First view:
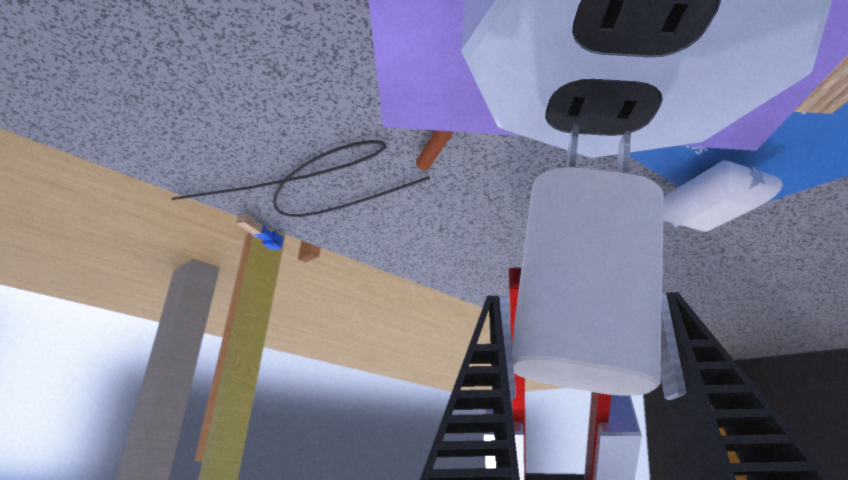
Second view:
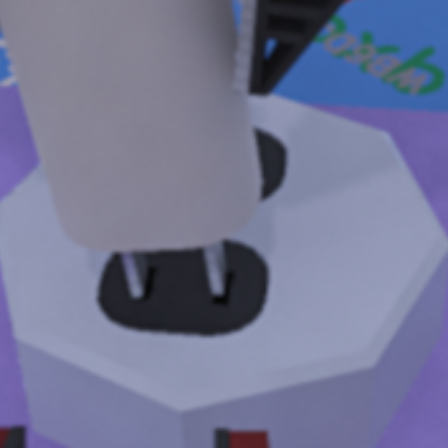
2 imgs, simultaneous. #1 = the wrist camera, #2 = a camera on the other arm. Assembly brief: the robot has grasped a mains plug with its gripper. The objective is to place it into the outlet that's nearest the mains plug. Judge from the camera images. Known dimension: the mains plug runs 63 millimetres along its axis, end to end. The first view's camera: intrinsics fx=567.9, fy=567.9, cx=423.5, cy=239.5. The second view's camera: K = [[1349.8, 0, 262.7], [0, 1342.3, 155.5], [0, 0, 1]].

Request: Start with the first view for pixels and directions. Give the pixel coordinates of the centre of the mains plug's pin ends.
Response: (599, 133)
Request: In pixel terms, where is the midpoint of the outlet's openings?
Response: (601, 109)
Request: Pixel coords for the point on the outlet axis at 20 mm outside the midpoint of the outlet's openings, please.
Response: (606, 177)
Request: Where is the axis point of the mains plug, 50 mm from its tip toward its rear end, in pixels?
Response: (585, 319)
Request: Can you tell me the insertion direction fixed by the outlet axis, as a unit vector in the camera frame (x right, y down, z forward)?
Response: [0.08, -0.91, 0.41]
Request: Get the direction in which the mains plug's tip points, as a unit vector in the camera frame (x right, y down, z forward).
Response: [0.19, -0.90, 0.40]
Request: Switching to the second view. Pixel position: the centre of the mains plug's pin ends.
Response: (180, 281)
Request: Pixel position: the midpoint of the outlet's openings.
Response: (183, 283)
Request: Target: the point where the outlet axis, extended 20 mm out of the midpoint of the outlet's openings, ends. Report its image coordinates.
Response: (177, 193)
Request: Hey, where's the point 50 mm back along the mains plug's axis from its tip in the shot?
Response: (121, 22)
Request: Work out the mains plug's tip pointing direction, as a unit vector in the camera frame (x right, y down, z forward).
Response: [0.12, 0.76, 0.64]
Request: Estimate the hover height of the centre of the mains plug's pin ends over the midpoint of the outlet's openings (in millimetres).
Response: 4.7 mm
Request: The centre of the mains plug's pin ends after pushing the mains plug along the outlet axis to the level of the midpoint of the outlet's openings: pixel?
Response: (181, 301)
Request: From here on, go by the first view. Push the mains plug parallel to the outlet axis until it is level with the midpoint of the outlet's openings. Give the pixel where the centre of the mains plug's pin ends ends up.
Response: (598, 119)
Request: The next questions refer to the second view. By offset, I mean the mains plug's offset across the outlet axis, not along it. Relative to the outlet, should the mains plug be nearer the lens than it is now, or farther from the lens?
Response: Farther
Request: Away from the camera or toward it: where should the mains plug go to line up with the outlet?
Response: Away from it
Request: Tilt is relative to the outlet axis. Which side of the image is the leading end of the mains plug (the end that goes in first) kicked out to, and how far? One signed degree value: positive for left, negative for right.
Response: -6°
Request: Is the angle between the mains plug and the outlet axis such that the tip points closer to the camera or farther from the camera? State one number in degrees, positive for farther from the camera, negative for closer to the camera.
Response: -1
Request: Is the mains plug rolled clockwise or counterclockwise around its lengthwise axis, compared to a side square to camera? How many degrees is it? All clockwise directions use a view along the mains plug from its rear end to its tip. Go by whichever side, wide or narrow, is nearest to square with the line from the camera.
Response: clockwise, 15°
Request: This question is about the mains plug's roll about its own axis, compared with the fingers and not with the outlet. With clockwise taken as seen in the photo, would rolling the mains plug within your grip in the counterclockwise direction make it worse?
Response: Yes
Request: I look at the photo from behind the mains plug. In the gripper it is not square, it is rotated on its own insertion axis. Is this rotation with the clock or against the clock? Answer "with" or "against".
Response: against
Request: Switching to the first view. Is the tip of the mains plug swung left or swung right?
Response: It's swung right.
